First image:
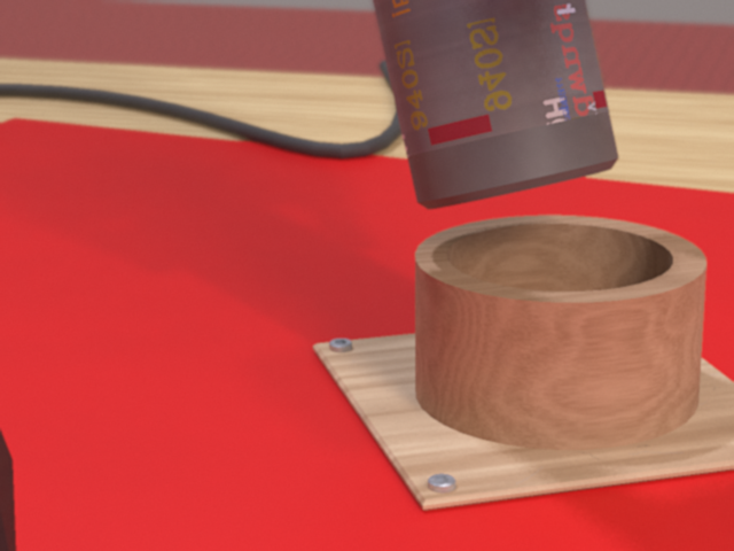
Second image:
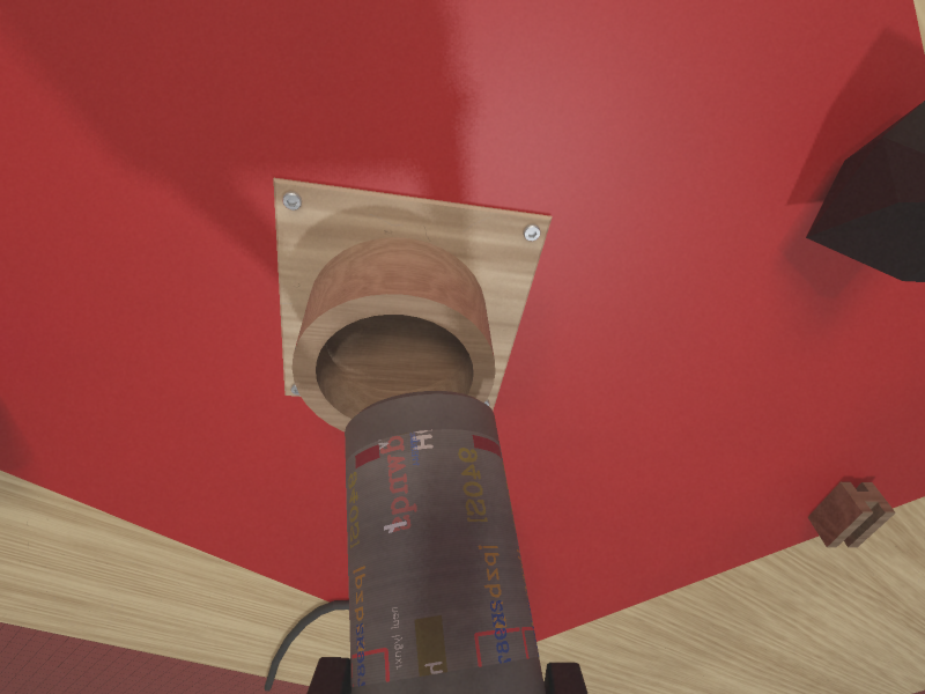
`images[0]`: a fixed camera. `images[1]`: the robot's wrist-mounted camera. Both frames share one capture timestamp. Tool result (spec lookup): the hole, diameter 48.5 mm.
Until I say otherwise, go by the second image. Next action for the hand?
Tilt the grasped piece's back end 6° left and 18° towards the camera, pivoting on its leading end. Move the grasped piece 8 mm left and 4 mm towards the camera. Then push it straight in.
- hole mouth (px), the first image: (559, 255)
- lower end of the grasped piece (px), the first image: (519, 189)
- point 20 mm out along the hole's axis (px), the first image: (561, 165)
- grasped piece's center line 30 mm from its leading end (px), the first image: (489, 51)
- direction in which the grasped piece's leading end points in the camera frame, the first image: [0.22, 0.97, 0.05]
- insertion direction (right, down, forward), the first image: [0.01, 0.95, 0.31]
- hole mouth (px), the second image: (395, 377)
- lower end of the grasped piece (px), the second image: (420, 421)
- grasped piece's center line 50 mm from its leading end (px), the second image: (440, 607)
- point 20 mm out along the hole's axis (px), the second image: (393, 426)
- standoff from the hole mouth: 14 mm
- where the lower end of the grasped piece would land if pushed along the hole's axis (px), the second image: (420, 387)
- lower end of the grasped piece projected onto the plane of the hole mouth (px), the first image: (518, 253)
